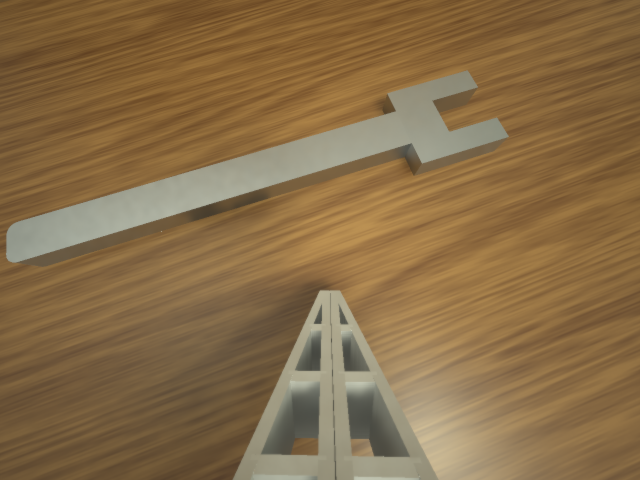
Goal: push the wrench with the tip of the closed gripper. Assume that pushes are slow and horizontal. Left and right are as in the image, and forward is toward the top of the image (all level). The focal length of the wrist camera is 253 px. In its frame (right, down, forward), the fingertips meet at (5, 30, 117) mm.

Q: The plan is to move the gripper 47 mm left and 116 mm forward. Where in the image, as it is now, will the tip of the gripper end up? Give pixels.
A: (247, 101)

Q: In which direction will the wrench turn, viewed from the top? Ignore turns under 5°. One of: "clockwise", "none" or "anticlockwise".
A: clockwise
